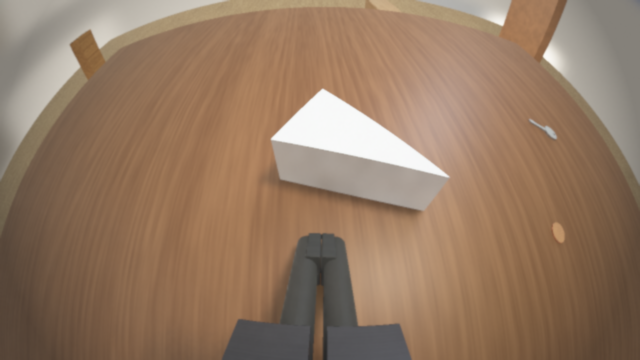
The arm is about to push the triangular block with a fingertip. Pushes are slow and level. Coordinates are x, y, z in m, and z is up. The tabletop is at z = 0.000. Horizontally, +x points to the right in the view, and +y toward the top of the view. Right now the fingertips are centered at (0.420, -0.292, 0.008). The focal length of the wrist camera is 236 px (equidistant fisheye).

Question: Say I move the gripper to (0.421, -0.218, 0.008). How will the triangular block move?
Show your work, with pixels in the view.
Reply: The push goes from (321, 246) to (323, 149).
In the view, it goes mostly up.
The center of mass is at (343, 151). Projected to the push's height, it's at (341, 163).
The push's line passes left of the center of mass.
Pushing up, left of the center of mass, turns it clockwise.
Answer: It slides, and turns clockwise by about 25° (seen from above).

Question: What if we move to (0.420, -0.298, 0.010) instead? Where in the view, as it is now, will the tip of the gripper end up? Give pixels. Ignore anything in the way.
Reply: (321, 255)

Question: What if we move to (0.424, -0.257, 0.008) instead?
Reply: (328, 195)
